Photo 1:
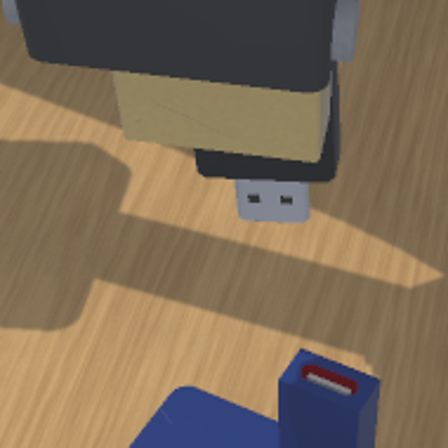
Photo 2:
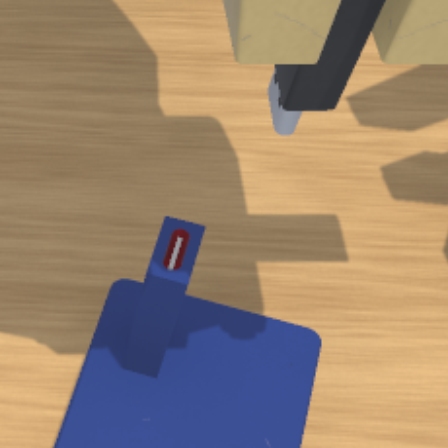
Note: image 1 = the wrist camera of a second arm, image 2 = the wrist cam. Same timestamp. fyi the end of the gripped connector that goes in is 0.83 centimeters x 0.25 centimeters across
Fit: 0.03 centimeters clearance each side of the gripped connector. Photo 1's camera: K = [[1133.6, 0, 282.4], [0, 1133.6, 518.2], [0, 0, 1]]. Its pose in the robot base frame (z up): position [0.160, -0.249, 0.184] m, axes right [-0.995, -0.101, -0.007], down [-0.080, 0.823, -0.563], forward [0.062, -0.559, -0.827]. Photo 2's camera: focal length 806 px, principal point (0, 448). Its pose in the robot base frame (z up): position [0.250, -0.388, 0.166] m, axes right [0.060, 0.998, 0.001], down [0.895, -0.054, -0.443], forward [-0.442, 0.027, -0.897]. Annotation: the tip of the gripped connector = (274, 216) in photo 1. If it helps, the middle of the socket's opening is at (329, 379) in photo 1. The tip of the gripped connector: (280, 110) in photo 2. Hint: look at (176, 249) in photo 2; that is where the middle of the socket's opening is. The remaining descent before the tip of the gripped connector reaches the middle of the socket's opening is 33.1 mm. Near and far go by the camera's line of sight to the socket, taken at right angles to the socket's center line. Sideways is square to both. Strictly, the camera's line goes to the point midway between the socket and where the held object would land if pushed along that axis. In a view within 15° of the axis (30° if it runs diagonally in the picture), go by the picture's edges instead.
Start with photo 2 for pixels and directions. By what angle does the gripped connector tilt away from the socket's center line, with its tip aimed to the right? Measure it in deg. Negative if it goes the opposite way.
0
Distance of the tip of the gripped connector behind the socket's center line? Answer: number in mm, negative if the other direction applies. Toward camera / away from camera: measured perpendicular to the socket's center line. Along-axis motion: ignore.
-4.2
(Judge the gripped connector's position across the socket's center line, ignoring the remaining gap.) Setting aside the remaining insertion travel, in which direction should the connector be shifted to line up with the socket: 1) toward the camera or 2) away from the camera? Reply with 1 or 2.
2
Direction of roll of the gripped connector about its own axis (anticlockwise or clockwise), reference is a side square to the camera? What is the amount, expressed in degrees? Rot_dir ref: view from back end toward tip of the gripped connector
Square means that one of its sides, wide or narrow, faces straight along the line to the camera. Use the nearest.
Anticlockwise, 23 degrees
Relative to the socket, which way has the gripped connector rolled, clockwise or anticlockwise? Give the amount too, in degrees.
Anticlockwise, 19 degrees
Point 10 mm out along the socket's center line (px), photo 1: (331, 329)
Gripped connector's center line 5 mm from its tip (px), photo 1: (270, 179)
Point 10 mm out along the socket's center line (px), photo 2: (189, 205)
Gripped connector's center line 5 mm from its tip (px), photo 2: (293, 77)
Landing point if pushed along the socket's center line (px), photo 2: (215, 281)
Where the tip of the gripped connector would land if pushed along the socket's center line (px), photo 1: (277, 403)
